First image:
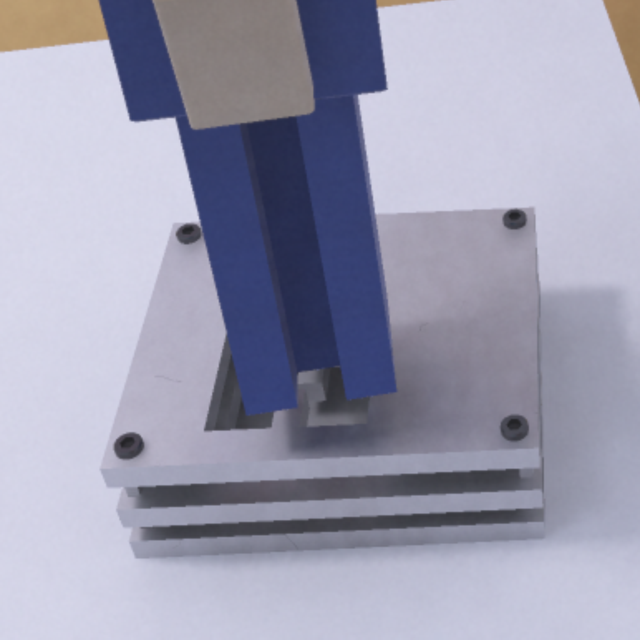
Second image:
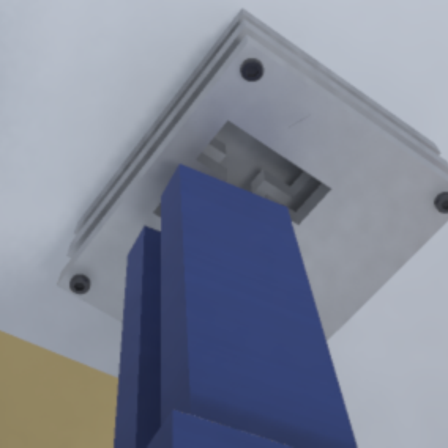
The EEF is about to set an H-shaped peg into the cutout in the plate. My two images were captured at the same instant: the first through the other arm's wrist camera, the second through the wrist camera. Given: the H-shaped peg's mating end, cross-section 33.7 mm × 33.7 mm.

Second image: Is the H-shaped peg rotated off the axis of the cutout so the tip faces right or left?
Left
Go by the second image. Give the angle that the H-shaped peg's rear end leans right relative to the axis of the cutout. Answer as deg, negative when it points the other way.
4
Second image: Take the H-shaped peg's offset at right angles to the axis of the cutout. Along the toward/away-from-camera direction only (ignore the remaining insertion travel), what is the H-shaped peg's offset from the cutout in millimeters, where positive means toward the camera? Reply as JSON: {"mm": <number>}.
{"mm": -2.6}
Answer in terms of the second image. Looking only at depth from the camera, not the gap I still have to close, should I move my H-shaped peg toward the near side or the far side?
Toward the near side.
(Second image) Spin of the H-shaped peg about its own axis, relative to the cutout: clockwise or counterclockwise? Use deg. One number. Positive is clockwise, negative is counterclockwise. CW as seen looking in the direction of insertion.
-9
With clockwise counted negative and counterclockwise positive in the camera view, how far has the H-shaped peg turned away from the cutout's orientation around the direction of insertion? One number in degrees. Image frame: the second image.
+9°
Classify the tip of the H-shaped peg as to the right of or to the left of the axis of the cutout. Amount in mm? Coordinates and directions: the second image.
Left, 10.4 mm
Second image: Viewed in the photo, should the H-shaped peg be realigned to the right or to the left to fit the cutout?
Right
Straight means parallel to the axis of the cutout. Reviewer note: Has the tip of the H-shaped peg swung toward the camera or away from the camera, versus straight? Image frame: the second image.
The tip has swung 3° toward the camera.
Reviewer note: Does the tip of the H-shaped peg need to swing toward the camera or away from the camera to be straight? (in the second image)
The tip needs to swing 3° away from the camera.
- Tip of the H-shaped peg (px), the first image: (321, 356)
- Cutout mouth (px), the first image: (295, 365)
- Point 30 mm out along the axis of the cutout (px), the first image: (275, 277)
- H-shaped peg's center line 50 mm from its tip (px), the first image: (288, 185)
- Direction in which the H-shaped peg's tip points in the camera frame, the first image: [0.03, 0.83, 0.55]
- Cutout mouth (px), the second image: (241, 200)
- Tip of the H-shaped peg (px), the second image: (206, 228)
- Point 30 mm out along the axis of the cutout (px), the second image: (246, 264)
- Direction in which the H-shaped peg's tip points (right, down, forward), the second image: [-0.05, -0.40, 0.92]
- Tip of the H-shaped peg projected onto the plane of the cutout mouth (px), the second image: (206, 209)
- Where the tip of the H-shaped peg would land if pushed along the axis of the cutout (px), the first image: (327, 384)
